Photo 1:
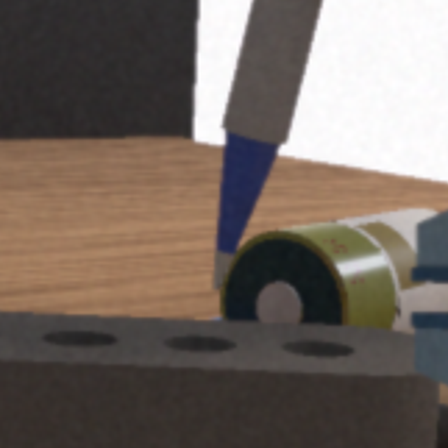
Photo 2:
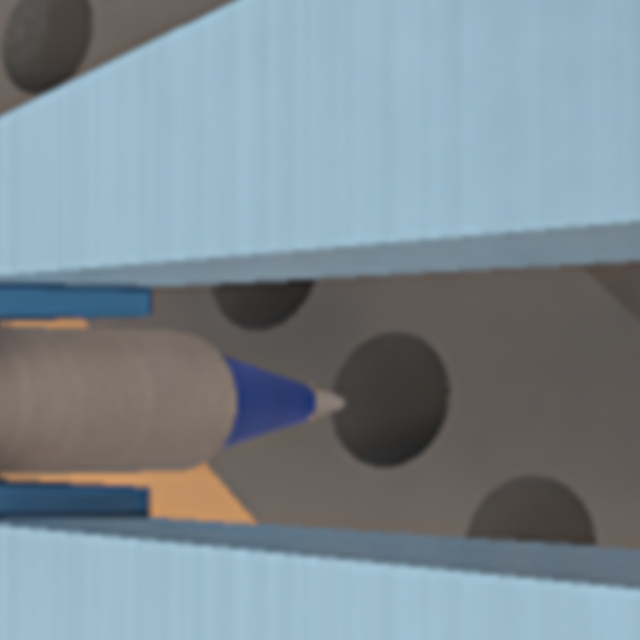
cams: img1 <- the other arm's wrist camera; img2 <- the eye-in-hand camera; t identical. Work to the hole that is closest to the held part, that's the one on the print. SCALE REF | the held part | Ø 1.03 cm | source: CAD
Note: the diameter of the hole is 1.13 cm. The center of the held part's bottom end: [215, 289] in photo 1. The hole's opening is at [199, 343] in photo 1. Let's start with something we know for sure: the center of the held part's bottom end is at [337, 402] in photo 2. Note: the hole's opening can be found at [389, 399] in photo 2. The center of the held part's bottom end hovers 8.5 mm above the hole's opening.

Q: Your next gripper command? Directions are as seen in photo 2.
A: Swing the held part's rear end 7 deg up in the image and 9 deg farther from the camera, pivoting on its leading end. Move the held part 1 mm up in the image and 2 mm farther from the camera. Then slide it straight in.
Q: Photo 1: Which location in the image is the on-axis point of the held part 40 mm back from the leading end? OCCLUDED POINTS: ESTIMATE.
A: [280, 27]
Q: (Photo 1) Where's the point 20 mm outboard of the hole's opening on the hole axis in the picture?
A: [205, 212]
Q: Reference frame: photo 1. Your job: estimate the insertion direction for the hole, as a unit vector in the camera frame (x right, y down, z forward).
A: [-0.05, 0.99, 0.16]
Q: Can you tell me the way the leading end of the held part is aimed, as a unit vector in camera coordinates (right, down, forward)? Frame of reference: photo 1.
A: [-0.24, 0.95, 0.18]
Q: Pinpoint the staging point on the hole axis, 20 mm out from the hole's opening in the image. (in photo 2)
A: [234, 360]
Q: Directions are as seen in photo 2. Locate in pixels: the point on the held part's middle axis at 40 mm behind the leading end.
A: [46, 400]
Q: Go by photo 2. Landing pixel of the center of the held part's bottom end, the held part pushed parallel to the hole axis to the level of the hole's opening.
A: [401, 418]
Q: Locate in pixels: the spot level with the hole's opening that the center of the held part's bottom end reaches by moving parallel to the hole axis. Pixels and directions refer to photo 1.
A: [213, 344]
